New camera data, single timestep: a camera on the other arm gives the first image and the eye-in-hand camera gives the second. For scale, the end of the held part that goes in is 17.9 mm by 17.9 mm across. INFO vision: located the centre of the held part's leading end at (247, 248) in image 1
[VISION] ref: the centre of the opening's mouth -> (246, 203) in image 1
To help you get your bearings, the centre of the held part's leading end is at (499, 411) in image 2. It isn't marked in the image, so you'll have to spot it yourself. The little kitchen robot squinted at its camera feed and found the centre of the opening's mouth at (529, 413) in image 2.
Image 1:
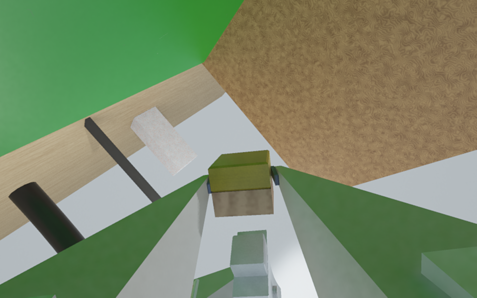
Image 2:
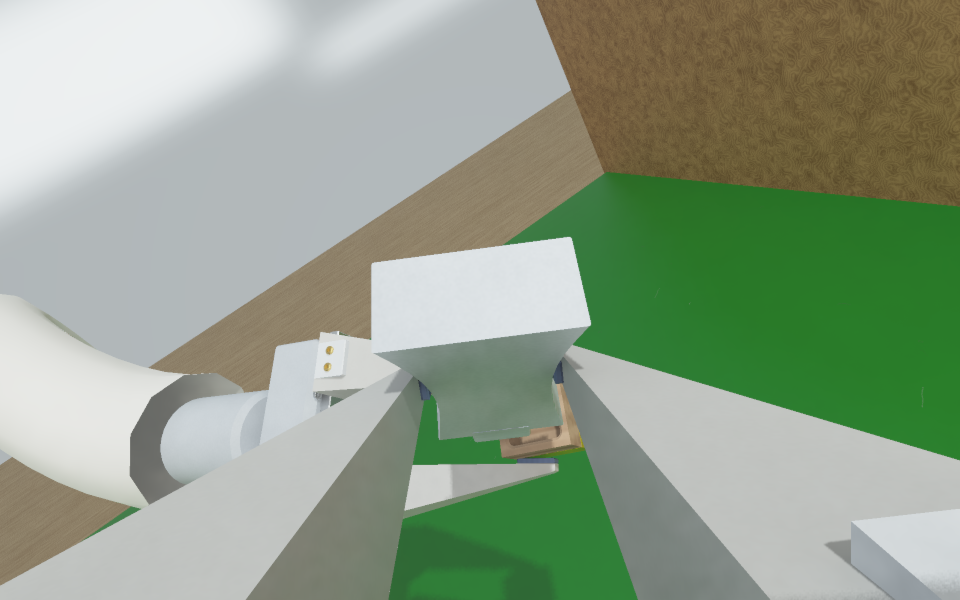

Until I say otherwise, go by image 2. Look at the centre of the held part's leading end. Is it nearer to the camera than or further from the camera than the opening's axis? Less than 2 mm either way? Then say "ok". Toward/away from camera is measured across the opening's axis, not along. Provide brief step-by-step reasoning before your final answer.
Image 2: leading end at (499, 411), opening at (529, 413)
Image 1: leading end at (247, 248), opening at (246, 203)
Let g be the gap along the axis, d the offset away from image 2's camera, and s the offset downward in image 2
s ≈ 2.6 mm
In image 2 it looks 9.4 mm out along the axis: 0.42 g + 0.91 d - 0.02 s = 9.4
In image 1 it looks 22.8 mm out along the axis: 0.92 g + 0.37 d + 0.12 s = 22.8
Solving: g = 24.9 mm, d = -1.1 mm
=> ok
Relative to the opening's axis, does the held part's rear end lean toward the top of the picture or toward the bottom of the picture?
up
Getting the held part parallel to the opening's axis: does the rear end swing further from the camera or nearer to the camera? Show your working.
Leading end at (499, 411)
50 mm back along its center line: (488, 357)
If it were straight, that would be at (406, 383)
The difference has a component of 59.3 px nearer to the camera
At about 3.43 px/mm, that's 59.3 / 3.43 = 17.3 mm
Its rear end leans asin(17.3 / 50) = 20° that way, so its leading end points further from the camera
=> further
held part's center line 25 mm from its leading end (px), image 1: (255, 273)
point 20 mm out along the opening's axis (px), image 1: (251, 239)
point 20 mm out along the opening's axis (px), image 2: (505, 405)
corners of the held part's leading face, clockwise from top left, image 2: (471, 389), (521, 383), (529, 435), (475, 441)
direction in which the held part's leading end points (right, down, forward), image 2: [0.08, 0.46, 0.88]
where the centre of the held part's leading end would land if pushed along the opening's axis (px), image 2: (529, 421)
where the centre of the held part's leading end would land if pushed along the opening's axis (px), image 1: (241, 204)
